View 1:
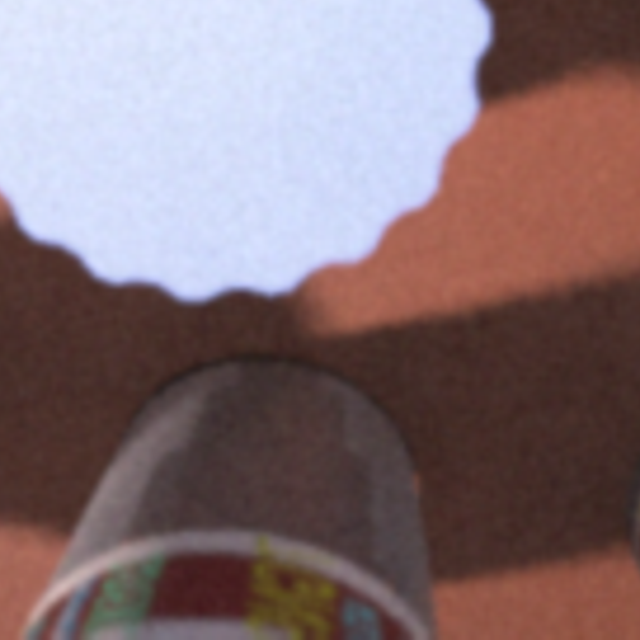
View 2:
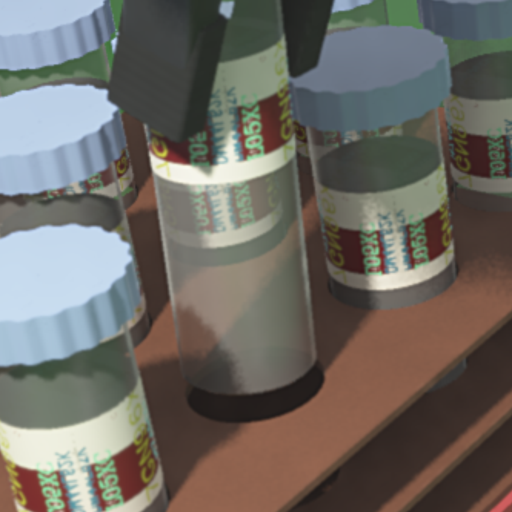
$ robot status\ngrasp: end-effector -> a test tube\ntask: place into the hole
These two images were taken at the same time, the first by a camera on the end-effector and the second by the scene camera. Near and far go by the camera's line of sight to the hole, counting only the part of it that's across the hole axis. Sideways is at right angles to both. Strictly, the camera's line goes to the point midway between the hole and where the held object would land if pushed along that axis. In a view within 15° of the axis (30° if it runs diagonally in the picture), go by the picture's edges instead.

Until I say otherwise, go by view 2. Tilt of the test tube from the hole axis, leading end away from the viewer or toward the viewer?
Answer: toward

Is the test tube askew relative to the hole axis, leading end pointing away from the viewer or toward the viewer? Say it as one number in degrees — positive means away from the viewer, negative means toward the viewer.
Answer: -3.2

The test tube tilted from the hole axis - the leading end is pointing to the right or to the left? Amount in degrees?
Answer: left, 3.4 degrees

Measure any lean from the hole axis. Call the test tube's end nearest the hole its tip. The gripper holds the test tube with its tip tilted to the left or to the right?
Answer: The tip is tilted to the left.

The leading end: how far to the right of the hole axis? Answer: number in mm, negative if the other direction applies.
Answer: -0.5

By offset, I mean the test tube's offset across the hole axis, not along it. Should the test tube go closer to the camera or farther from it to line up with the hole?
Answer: Closer
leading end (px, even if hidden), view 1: [264, 492]
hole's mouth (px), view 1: [265, 490]
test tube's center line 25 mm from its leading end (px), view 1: [245, 610]
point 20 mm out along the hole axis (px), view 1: [227, 575]
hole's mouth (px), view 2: [255, 383]
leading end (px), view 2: [248, 365]
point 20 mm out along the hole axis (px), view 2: [237, 287]
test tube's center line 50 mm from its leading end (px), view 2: [216, 100]
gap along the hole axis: 3.4 mm
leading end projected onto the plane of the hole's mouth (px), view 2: [251, 381]
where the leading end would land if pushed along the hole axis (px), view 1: [269, 479]
